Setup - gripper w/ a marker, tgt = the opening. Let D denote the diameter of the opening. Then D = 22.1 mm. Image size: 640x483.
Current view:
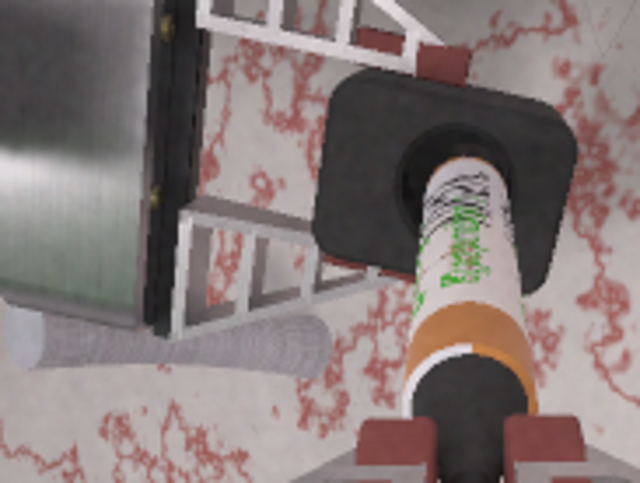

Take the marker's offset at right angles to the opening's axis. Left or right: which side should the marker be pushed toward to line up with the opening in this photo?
left
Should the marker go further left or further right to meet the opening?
left
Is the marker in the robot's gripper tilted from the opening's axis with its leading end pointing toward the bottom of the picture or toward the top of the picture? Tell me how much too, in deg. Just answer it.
up, 5°
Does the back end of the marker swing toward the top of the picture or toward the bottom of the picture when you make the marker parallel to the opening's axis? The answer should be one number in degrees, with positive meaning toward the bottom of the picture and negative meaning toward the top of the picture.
-5
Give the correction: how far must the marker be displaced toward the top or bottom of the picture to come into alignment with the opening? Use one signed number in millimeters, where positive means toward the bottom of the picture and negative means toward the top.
+2.9 mm
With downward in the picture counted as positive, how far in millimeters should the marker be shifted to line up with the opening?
+2.9 mm
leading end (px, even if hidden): x=466, y=182
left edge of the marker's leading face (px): x=432, y=182
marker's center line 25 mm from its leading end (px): x=466, y=217
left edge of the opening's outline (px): x=400, y=189
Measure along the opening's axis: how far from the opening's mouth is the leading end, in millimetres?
Can't tell exactly when looking along the axis: about 0 to 22 mm. A side view would settle it.
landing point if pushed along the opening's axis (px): x=466, y=174
